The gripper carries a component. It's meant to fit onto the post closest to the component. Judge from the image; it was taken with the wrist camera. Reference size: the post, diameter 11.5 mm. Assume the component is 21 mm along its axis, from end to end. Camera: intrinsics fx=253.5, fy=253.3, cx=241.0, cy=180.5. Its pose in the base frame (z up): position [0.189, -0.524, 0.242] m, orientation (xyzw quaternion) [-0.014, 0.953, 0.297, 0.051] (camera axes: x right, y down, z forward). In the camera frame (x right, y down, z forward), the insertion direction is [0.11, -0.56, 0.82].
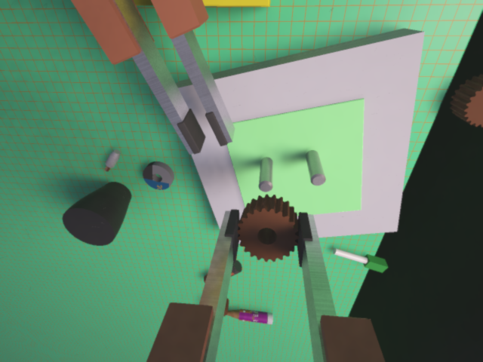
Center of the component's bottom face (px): (269, 219)
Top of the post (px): (265, 187)
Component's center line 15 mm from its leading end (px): (267, 231)
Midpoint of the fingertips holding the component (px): (268, 224)
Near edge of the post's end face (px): (265, 183)
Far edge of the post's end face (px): (265, 191)
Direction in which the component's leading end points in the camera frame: [0.18, -0.35, 0.92]
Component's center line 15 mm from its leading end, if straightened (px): (269, 235)
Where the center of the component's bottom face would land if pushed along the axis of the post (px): (270, 188)

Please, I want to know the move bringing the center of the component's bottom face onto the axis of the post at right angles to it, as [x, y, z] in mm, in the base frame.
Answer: [3.8, -1.0, 0.0]

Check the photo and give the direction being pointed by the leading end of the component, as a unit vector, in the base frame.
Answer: [-0.07, 0.23, -0.97]

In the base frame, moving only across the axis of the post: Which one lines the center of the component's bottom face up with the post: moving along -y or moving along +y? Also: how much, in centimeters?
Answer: 0.10 cm -y

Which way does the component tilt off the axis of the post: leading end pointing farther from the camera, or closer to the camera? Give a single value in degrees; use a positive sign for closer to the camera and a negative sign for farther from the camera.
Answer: -13.4

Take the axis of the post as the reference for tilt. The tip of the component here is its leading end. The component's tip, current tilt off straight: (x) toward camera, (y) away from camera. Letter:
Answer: y

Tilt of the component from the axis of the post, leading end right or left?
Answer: Right
